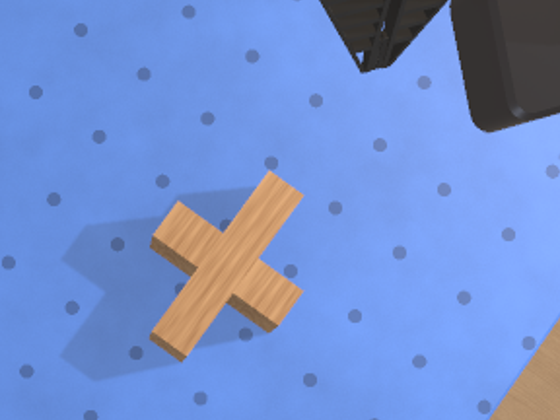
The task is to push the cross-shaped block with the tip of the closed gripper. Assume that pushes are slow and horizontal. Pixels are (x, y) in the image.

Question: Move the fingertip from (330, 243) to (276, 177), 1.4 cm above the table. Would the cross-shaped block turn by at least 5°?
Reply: Yes
